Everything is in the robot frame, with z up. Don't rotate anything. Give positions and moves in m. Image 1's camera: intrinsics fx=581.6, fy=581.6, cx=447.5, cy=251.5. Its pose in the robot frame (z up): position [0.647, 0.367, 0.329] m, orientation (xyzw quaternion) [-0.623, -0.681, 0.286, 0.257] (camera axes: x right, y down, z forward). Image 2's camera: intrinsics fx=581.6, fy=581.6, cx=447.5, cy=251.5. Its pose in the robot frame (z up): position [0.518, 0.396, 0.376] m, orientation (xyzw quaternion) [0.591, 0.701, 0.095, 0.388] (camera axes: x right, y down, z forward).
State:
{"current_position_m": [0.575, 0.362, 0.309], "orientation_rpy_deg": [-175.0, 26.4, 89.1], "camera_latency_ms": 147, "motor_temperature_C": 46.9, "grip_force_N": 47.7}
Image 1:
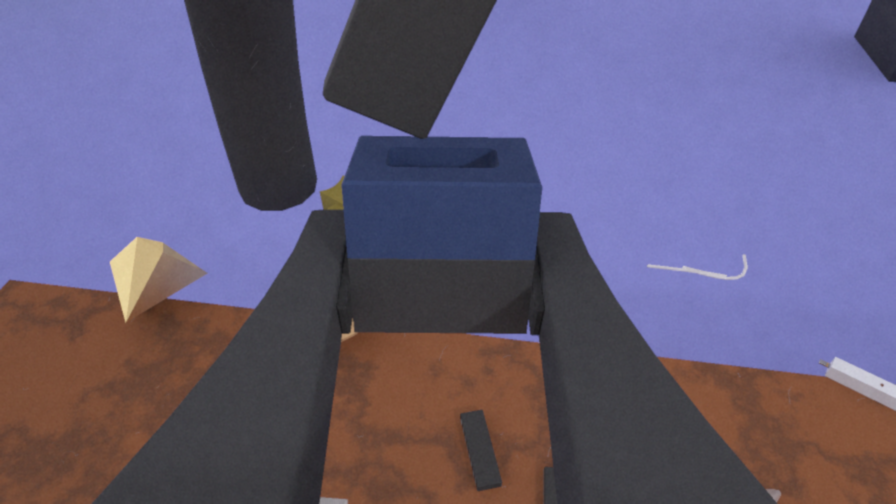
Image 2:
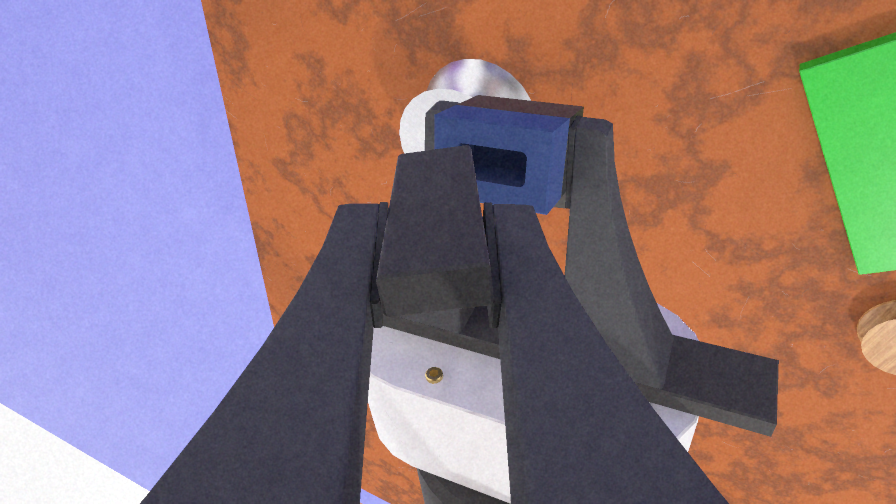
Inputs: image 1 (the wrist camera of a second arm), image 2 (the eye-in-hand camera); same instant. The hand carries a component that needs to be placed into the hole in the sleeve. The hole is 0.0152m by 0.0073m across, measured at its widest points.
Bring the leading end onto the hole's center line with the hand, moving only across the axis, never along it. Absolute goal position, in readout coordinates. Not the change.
[0.575, 0.371, 0.309]
